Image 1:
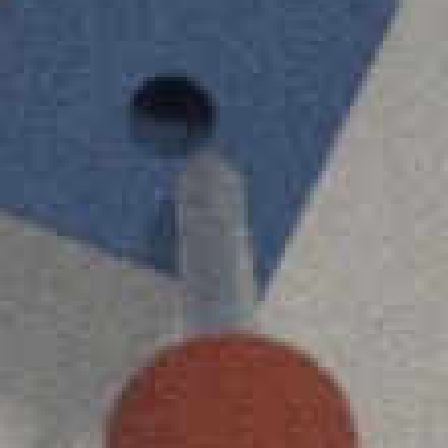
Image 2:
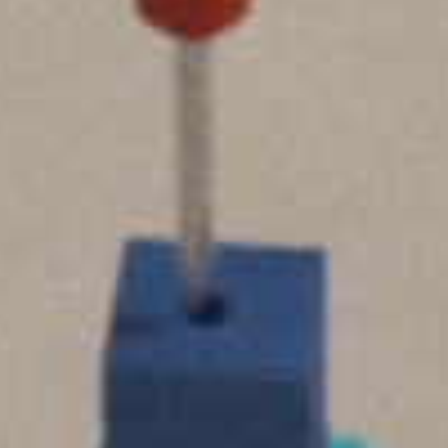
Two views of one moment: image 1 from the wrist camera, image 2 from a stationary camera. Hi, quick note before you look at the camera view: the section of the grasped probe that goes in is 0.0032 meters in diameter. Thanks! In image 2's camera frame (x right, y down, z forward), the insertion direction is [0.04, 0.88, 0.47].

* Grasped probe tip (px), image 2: [196, 306]
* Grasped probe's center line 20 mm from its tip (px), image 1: [219, 315]

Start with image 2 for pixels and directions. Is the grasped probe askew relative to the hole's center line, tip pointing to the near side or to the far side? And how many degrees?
1° to the far side
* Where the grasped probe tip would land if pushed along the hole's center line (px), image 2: [196, 325]
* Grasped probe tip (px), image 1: [206, 155]
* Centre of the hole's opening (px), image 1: [171, 117]
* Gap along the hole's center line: 2 mm
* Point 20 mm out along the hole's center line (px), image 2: [199, 125]
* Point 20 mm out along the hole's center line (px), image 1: [165, 271]
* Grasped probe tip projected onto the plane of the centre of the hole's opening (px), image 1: [206, 140]
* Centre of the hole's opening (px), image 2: [204, 309]
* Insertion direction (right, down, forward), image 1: [-0.03, -0.36, 0.93]
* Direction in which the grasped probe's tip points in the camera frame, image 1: [-0.06, -0.36, 0.93]
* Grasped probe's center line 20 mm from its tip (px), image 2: [194, 124]

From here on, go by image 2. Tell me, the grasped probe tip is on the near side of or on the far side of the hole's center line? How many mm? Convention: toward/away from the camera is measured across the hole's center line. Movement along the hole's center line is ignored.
2 mm to the near side

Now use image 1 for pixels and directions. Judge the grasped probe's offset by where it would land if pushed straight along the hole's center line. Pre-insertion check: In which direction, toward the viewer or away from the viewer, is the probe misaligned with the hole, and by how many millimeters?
Away from the viewer, 1 mm

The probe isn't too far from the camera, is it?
Yes, it is.

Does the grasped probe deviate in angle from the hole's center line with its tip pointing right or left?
Left

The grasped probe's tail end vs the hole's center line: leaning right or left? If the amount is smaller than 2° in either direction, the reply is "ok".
ok
